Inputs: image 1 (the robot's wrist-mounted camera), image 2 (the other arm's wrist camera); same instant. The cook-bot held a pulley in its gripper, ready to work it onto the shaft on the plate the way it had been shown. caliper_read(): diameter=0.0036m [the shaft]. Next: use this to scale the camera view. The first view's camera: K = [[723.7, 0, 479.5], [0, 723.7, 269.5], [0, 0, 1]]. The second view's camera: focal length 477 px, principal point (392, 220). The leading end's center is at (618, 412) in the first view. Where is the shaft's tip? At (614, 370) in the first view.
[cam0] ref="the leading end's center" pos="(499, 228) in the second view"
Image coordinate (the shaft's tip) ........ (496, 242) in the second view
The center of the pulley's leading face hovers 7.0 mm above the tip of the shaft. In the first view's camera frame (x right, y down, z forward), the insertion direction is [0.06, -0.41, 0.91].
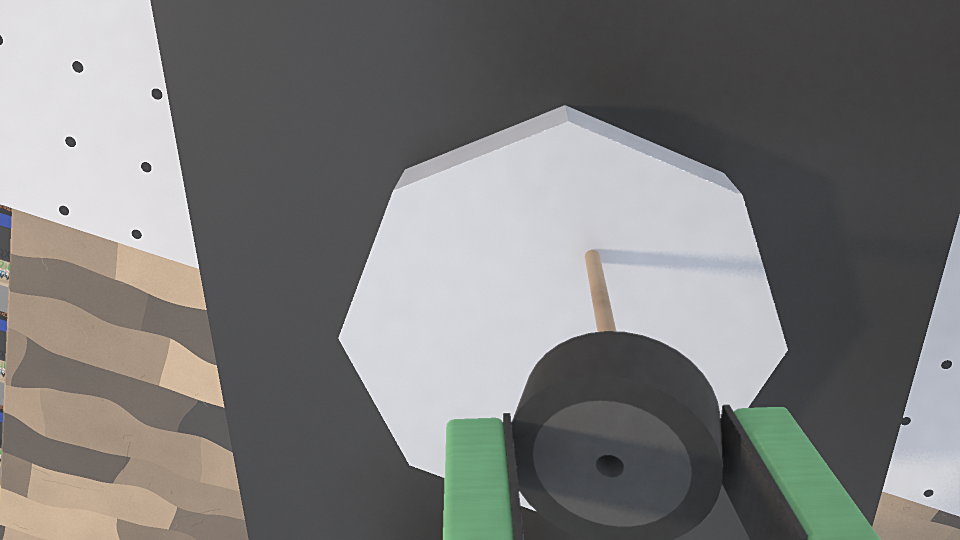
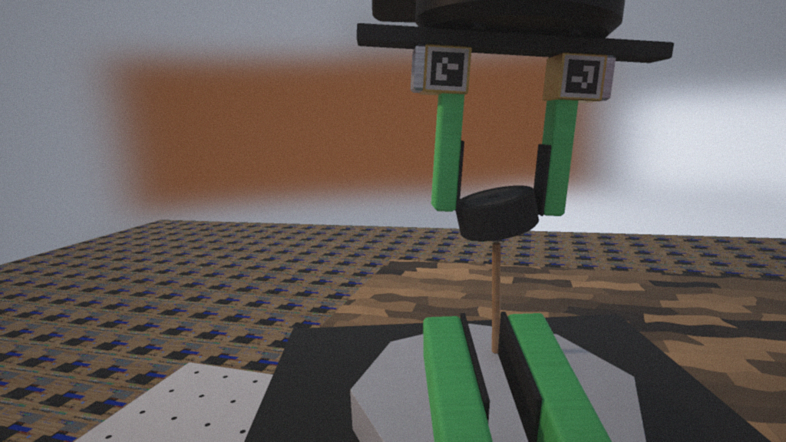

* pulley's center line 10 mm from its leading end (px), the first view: (612, 451)
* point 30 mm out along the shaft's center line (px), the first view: (637, 488)
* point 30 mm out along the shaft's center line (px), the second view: (496, 171)
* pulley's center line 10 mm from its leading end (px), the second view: (494, 205)
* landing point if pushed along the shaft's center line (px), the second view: (499, 244)
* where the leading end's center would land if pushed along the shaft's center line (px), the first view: (614, 389)

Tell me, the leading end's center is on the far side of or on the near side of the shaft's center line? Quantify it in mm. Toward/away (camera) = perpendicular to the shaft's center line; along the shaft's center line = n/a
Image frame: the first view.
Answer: far side, 4 mm

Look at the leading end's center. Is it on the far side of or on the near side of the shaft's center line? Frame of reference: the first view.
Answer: far side

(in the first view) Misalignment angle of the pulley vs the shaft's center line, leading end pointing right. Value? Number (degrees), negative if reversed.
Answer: 12

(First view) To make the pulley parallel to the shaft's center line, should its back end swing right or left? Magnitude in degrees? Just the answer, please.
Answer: right, 12°

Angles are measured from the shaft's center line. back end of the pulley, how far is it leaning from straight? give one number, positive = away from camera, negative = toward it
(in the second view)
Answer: -4°

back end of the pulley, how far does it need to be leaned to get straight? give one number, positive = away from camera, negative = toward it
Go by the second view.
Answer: +4°
